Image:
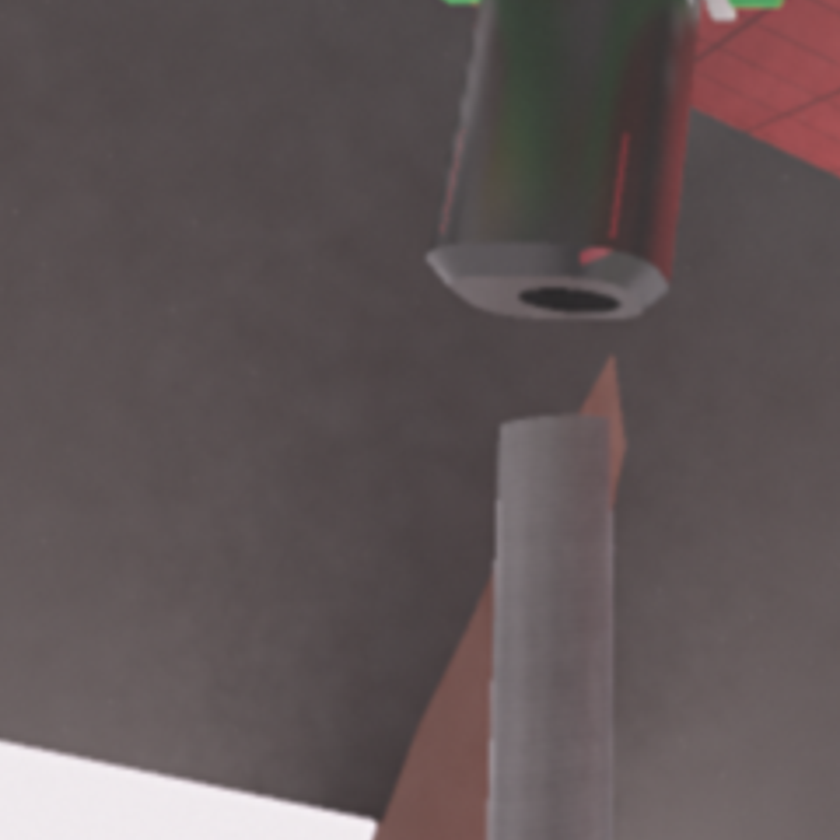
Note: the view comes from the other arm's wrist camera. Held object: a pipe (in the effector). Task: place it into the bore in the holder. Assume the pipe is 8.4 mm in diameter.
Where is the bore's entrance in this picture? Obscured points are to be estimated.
(570, 301)
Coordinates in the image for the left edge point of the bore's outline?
(517, 296)
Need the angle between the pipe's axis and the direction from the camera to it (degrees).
82 deg
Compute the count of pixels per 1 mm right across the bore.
12.0
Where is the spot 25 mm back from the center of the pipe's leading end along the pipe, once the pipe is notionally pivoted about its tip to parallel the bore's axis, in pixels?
(504, 784)
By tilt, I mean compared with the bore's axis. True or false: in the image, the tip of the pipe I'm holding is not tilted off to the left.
False
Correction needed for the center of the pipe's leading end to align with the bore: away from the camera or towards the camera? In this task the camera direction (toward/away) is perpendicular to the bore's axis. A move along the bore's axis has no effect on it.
Away
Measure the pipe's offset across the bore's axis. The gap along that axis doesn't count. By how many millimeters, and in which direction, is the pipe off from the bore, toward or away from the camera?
5.2 mm toward the camera
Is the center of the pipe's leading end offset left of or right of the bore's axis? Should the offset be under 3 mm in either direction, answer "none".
none
